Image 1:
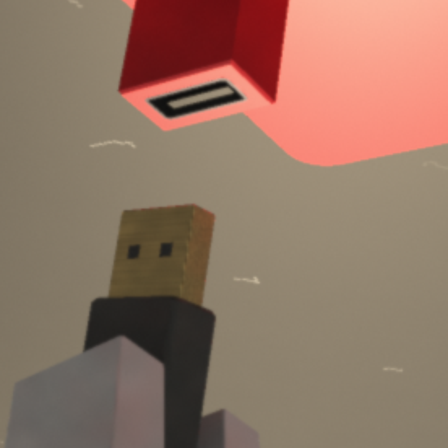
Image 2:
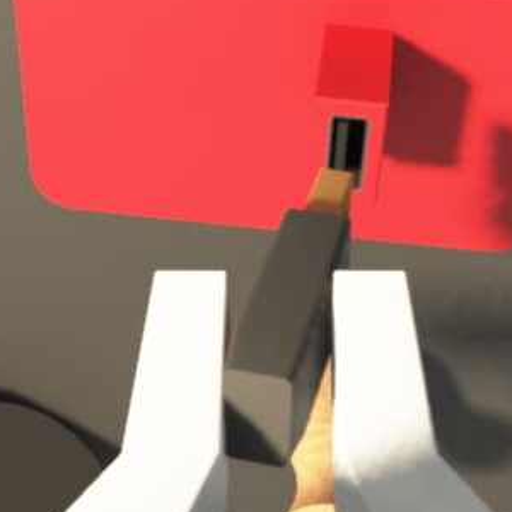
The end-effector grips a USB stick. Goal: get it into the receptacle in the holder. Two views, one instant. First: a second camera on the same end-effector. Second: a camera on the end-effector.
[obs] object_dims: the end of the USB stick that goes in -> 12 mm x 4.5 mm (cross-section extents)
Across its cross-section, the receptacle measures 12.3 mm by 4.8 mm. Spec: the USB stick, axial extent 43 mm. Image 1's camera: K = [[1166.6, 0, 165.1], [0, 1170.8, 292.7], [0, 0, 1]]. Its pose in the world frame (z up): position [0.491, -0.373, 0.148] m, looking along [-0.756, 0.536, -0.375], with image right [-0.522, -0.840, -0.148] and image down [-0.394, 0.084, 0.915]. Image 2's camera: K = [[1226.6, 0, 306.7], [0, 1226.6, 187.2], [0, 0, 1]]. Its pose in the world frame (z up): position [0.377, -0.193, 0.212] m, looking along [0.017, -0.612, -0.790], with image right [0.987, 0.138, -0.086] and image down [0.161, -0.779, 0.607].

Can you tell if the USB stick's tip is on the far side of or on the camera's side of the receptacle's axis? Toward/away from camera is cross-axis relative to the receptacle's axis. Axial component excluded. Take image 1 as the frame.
Far side
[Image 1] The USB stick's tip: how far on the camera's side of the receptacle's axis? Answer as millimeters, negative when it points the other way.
-2.0
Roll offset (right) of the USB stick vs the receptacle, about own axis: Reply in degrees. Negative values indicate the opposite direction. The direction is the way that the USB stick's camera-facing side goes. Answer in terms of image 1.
-2
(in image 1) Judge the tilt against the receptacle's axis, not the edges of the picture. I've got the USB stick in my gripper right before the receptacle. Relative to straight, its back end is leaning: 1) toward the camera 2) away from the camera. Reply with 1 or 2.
2
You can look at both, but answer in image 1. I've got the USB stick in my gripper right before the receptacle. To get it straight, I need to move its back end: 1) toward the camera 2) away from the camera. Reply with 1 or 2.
1
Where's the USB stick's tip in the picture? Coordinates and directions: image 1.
(168, 212)
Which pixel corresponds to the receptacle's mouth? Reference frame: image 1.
(195, 99)
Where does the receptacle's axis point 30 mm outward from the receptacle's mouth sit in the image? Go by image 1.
(160, 314)
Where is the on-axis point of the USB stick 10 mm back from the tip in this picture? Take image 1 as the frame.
(156, 289)
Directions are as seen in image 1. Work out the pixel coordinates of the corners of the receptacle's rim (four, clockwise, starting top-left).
(146, 100), (224, 79), (245, 98), (168, 118)
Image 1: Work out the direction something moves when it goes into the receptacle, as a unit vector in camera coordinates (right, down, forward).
[0.15, -0.92, 0.38]
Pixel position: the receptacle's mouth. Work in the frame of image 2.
(346, 153)
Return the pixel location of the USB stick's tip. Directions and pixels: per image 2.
(334, 208)
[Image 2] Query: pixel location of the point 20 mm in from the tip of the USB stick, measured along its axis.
(302, 294)
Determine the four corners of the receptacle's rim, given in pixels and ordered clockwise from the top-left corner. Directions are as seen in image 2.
(333, 116), (367, 120), (359, 188), (326, 185)
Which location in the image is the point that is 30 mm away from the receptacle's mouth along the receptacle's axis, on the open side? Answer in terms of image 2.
(331, 293)
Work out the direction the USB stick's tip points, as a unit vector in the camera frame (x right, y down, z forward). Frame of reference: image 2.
[0.21, -0.50, 0.84]
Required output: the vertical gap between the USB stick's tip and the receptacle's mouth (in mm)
15.6
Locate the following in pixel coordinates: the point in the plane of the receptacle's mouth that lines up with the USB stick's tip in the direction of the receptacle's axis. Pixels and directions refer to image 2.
(342, 140)
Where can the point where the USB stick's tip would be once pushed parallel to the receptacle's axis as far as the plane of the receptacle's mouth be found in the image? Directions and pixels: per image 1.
(185, 106)
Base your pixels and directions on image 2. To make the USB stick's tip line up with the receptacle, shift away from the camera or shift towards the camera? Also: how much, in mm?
2.1 mm away
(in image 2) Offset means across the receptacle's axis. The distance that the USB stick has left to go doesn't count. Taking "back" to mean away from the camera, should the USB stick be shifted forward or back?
back
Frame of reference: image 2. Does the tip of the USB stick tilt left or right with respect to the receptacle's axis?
Right
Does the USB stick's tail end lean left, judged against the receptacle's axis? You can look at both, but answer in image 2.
Yes
